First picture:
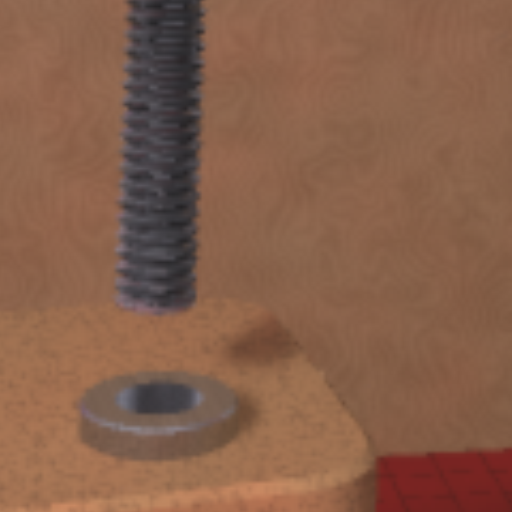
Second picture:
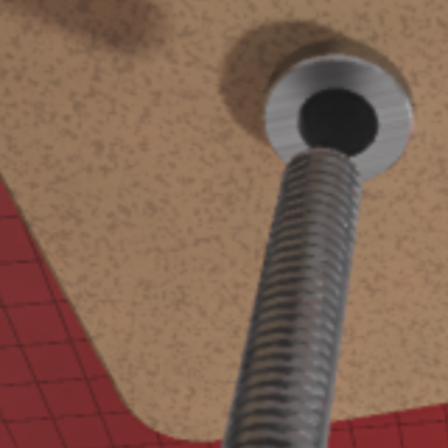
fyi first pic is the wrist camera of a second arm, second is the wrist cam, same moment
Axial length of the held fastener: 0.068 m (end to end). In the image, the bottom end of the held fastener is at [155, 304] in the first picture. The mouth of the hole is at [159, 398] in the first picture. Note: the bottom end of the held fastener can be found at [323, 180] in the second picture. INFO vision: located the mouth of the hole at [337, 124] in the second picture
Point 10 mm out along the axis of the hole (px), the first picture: [159, 318]
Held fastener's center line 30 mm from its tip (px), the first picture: [164, 54]
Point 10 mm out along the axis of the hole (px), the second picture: [334, 170]
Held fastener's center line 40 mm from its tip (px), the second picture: [281, 408]
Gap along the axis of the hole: 1.13 cm
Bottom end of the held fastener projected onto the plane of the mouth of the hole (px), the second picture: [327, 128]
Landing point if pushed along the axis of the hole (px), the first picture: [154, 394]
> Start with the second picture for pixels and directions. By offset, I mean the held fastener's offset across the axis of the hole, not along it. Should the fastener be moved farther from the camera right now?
No
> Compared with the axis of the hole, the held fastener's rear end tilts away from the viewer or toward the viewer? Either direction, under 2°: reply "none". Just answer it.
none
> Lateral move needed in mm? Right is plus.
1.3 mm
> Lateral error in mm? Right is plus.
-1.3 mm
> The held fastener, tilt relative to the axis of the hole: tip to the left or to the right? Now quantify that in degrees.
Right, 3°
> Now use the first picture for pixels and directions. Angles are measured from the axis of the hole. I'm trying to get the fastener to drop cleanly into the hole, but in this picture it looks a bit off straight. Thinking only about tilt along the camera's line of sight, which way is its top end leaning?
Away from the camera
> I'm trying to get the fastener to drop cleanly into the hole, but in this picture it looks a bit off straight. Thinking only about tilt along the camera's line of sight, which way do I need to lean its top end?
Toward the camera
